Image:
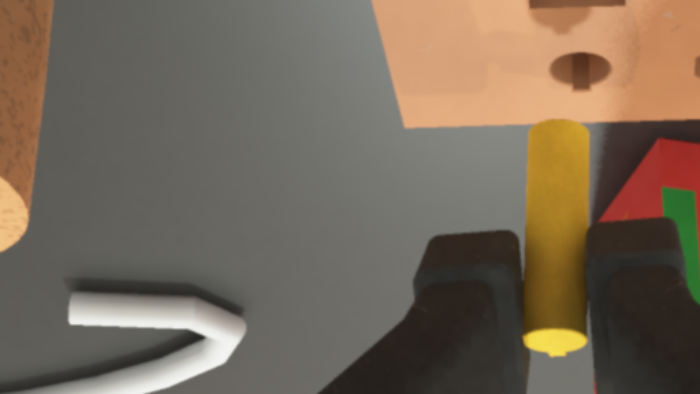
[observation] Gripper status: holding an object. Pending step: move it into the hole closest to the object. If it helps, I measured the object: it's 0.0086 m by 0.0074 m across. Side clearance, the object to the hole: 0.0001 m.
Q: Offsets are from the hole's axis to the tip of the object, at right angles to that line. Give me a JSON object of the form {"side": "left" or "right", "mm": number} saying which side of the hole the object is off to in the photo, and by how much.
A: {"side": "left", "mm": 2.8}
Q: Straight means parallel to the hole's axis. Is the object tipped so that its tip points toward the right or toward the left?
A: Its tip points toward the right.
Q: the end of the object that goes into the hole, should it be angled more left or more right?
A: left
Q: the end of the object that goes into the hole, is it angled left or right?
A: right
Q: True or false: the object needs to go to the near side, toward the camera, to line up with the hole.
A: False
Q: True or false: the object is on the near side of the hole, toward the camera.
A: True
